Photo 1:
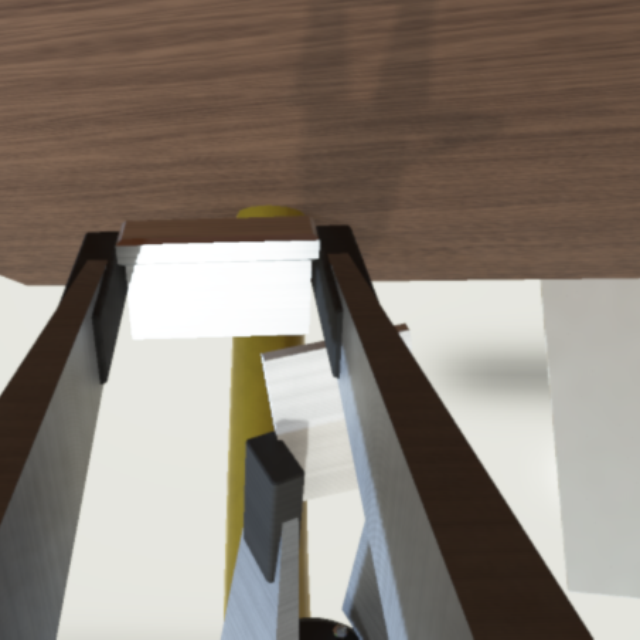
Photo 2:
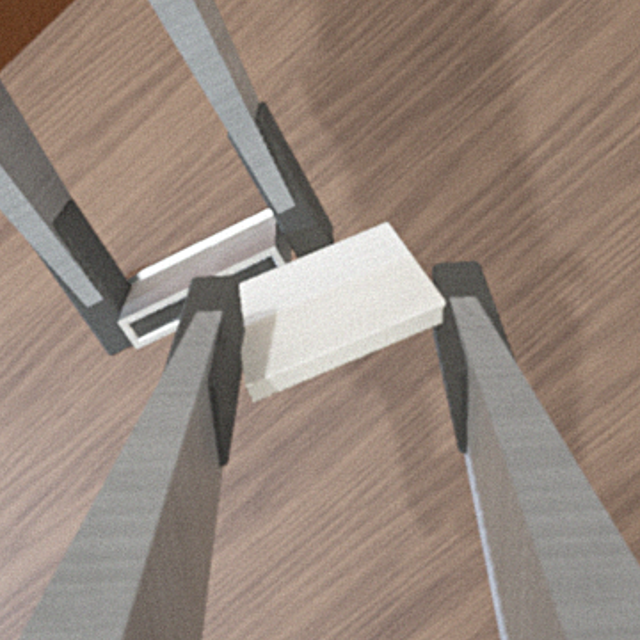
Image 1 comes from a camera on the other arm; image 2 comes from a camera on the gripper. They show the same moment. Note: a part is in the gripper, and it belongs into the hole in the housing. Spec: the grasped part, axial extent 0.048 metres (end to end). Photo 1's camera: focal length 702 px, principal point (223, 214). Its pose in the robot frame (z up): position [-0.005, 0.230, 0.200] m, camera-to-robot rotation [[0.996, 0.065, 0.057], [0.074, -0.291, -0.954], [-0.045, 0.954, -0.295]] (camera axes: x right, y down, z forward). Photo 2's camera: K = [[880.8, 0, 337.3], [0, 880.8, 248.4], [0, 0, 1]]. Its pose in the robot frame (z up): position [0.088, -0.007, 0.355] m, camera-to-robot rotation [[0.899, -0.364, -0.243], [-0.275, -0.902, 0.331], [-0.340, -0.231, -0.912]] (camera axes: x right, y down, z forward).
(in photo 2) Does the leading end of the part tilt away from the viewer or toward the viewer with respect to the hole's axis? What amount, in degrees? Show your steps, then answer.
Leading end at (313, 261)
30 mm back along its center line: (333, 312)
If it were straight, that would be at (315, 326)
The difference has a component of 14.8 px toward the viewer
At about 4.63 px/mm, that's 14.8 / 4.63 = 3.2 mm
Its rear end leans asin(3.2 / 30) = 6° that way, so its leading end points away from the viewer
So: 6° away
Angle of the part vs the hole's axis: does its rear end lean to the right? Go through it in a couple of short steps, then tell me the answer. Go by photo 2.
Leading end at (313, 261)
30 mm back along its center line: (333, 312)
If it were straight, that would be at (315, 326)
The difference has a component of 16.1 px to the right
At about 5.21 px/mm, that's 16.1 / 5.21 = 3.1 mm
Its rear end leans asin(3.1 / 30) = 6° that way, so its leading end points to the left
So: Yes
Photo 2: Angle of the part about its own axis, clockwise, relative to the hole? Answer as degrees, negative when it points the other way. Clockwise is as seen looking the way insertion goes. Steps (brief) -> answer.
Across its leading end, its midline runs from (236, 293) to (389, 229)
Matched to the hole, that would run from (240, 301) to (386, 221)
So it's rolled about 6° clockwise
So: 6
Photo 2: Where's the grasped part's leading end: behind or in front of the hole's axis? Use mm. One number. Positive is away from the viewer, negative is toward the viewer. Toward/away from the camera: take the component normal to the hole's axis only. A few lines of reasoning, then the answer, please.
Photo 2: leading end at (313, 261), hole at (203, 298)
Photo 1: leading end at (335, 341), hole at (220, 325)
Let g be the gap along the axis, d the offset away from photo 2's camera, and s the offset to the right in photo 2
s ≈ 23.9 mm
In photo 2 it looks -13.0 mm out along the axis: 0.46 g + 0.88 d - 0.11 s = -13.0
In photo 1 it looks 4.9 mm out along the axis: 0.82 g - 0.48 d - 0.31 s = 4.9
Solving: g = 6.2 mm, d = -15.0 mm
So: -15.0
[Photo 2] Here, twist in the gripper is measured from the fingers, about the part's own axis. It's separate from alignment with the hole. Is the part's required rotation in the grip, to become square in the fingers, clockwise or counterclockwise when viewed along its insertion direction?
Clockwise
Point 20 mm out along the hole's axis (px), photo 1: (223, 390)
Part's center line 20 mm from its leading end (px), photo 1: (343, 405)
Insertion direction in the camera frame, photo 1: [-0.03, -0.90, -0.44]
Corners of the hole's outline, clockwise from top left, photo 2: (128, 324), (271, 255), (281, 272), (139, 340)
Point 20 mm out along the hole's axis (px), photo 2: (194, 341)
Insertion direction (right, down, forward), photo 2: [-0.04, -0.40, 0.91]
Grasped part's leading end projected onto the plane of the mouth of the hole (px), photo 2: (312, 250)
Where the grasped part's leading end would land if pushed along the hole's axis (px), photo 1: (336, 320)
